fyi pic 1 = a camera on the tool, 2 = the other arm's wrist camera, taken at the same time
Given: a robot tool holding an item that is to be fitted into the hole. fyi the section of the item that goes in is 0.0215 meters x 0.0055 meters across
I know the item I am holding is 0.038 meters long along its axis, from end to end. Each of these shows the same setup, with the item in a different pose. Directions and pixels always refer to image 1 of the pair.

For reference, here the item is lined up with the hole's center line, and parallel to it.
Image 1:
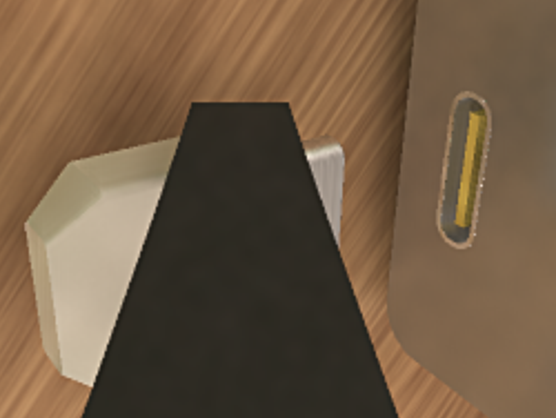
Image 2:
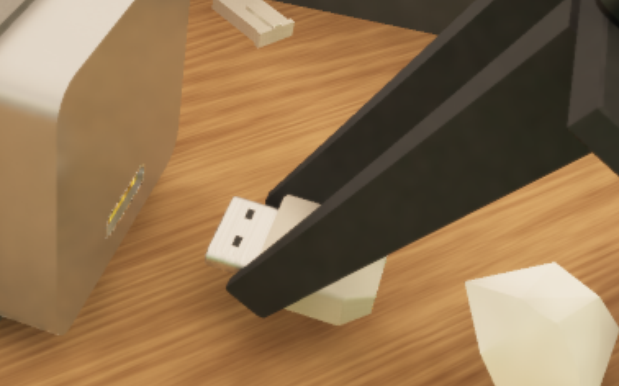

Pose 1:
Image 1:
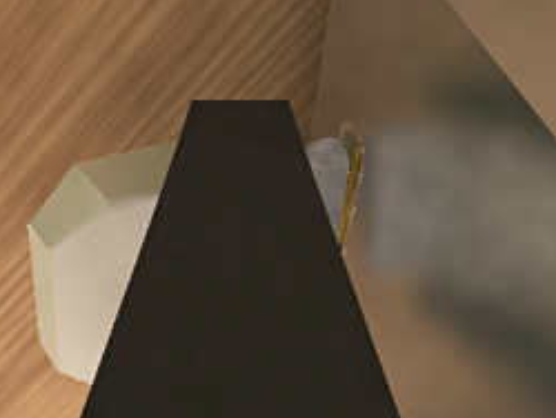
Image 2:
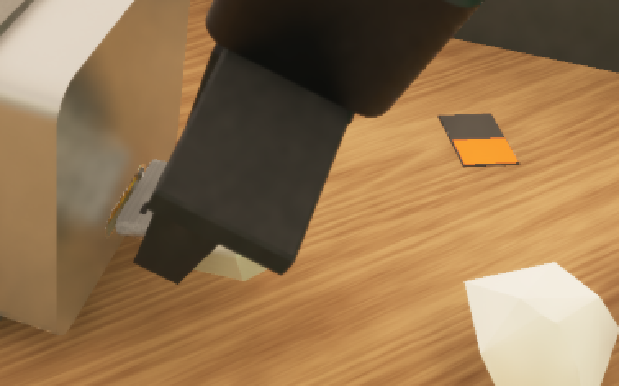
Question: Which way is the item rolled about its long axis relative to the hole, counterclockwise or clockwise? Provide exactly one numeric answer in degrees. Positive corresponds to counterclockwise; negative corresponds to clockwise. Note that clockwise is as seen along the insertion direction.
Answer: 11
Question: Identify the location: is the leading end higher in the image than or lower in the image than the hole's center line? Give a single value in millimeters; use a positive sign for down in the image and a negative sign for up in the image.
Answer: 1.7
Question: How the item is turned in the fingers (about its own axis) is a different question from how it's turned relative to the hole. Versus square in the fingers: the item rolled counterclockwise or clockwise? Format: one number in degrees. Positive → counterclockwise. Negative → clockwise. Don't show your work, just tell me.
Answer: -7
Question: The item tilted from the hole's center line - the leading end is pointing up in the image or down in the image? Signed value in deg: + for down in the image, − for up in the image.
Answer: -6

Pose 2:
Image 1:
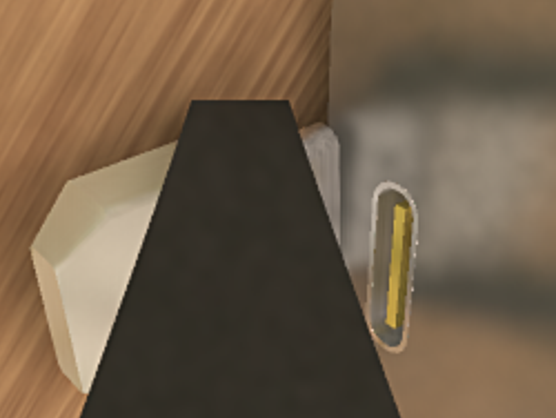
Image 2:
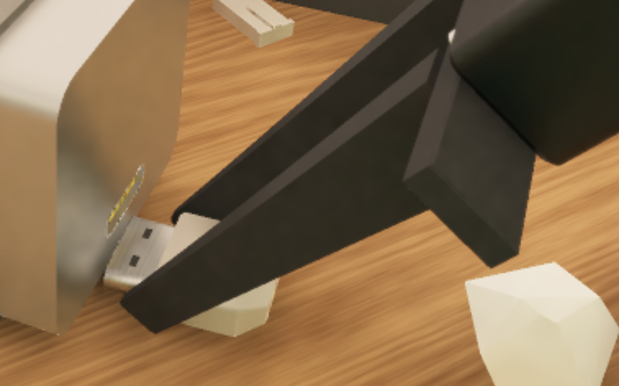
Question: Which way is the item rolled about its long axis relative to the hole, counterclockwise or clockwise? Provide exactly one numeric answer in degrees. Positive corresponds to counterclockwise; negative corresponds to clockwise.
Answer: 0
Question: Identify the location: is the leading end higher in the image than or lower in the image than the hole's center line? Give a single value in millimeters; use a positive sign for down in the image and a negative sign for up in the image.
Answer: -11.1
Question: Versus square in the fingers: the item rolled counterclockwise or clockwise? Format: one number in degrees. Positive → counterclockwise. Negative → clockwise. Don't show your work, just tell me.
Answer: 0
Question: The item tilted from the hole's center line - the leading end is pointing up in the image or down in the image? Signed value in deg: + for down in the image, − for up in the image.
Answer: -4

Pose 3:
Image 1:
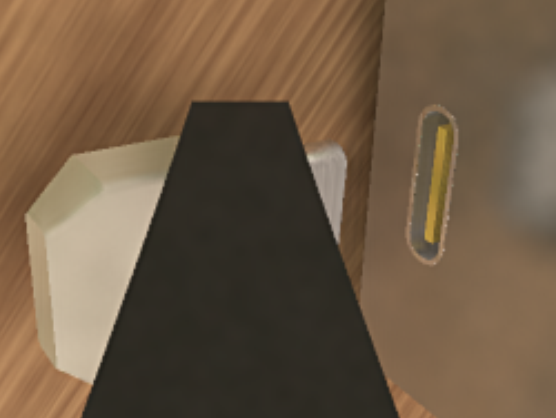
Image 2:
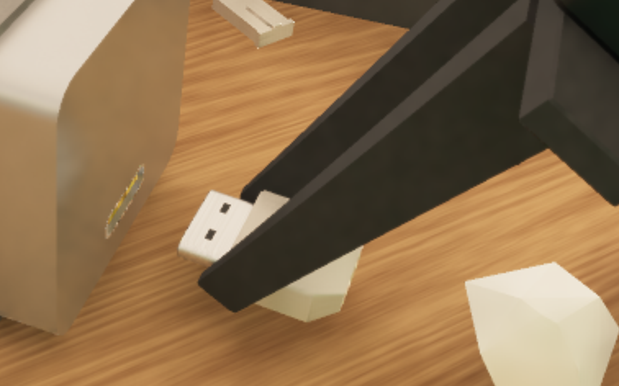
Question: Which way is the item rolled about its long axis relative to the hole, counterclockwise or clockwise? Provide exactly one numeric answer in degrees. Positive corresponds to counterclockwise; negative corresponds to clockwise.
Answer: 0
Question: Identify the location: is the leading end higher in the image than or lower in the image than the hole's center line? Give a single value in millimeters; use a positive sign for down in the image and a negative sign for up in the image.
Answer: -0.1
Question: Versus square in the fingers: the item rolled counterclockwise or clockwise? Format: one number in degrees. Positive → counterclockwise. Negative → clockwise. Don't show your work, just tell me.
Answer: 0
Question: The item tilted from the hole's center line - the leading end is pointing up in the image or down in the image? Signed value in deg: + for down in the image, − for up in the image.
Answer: 2

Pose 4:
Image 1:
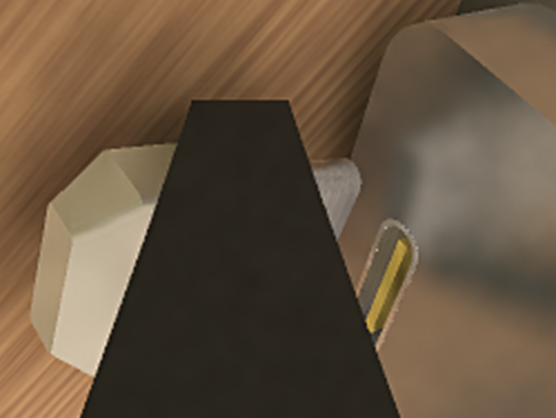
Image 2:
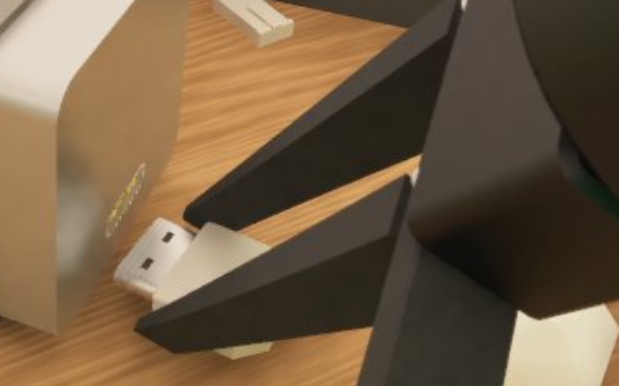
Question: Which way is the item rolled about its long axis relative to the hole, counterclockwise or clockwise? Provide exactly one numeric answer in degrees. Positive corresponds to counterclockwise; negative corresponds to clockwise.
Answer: 2
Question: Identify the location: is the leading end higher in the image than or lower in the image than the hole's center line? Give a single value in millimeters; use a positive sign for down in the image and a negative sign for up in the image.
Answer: -9.9
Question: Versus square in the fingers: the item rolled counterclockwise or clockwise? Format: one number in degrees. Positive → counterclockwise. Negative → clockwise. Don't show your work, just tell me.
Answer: -16
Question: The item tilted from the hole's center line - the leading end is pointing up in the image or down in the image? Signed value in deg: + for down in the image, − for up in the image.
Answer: 5
